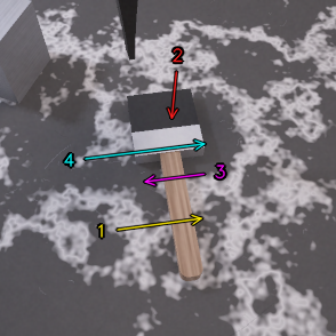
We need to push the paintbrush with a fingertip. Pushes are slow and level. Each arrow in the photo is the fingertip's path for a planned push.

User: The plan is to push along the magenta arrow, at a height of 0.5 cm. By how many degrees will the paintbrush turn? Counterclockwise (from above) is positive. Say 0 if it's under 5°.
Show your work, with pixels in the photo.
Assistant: The push goes from (204, 174) to (145, 181).
In the photo, it goes mostly left.
The center of mass is at (169, 153).
The push's line passes below the center of mass.
Pushing left, below the center of mass, turns it clockwise.
Answer: -26
